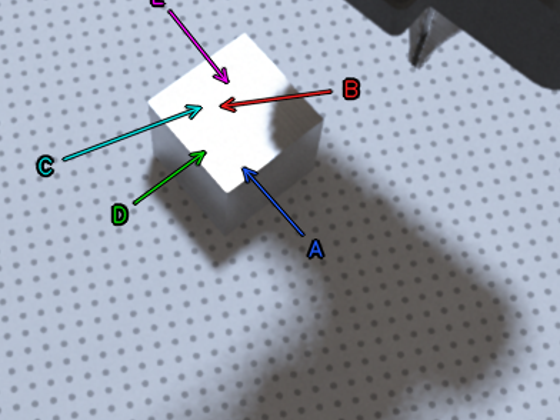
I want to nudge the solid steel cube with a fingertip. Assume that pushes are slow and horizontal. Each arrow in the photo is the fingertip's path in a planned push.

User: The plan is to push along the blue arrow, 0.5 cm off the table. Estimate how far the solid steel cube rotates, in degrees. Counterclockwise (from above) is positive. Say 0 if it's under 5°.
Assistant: 0
